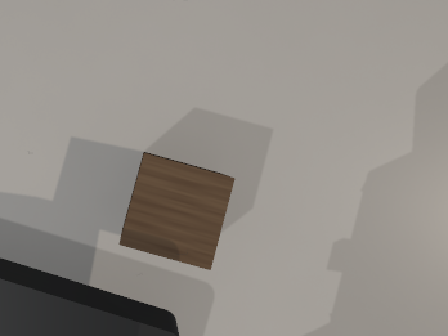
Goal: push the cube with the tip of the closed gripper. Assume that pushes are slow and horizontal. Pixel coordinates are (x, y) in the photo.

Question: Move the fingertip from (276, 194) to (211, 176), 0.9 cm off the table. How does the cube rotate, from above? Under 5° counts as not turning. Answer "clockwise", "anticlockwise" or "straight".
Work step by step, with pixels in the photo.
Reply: In the photo, it goes mostly left.
The center of mass is at (174, 205).
The push's line passes above the center of mass.
Pushing left, above the center of mass, turns it counterclockwise.
Answer: anticlockwise
